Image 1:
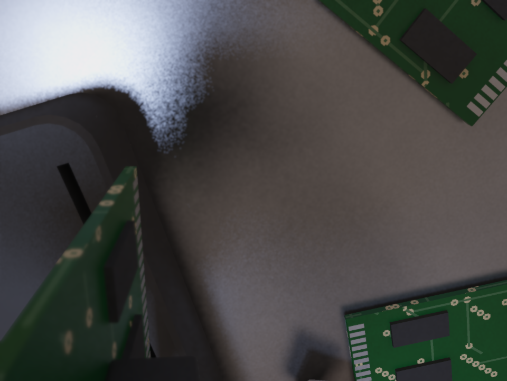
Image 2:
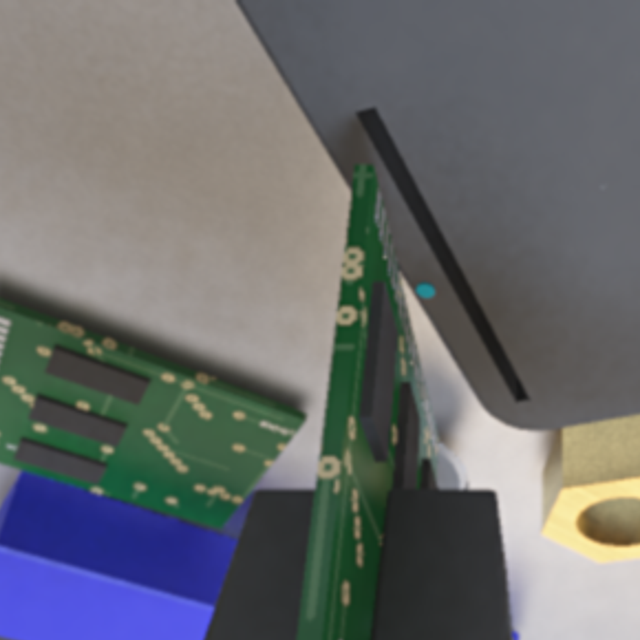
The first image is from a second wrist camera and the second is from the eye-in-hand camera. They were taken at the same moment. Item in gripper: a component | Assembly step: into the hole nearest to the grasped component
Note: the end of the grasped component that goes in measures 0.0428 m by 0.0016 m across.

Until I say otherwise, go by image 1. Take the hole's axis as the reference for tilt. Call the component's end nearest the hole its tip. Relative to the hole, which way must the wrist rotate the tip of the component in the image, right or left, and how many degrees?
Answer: Left, 2 degrees
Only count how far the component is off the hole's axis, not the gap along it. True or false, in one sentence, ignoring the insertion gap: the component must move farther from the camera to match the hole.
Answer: True, it must move farther from the camera.
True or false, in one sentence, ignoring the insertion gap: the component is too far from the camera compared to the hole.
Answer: False, it is not too far from the camera.
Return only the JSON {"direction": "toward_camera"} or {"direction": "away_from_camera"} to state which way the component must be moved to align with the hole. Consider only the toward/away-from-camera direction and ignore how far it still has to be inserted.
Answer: {"direction": "away_from_camera"}
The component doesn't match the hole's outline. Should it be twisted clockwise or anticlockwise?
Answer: anticlockwise
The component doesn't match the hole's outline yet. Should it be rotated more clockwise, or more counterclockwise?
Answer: It should be rotated more counterclockwise.
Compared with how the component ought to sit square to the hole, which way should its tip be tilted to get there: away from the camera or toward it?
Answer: Toward it
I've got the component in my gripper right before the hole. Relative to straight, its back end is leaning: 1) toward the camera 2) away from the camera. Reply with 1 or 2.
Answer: 1
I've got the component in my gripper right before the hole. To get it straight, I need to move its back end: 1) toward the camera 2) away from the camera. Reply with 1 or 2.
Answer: 2
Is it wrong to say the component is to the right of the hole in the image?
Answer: No
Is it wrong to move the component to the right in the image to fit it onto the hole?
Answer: Yes
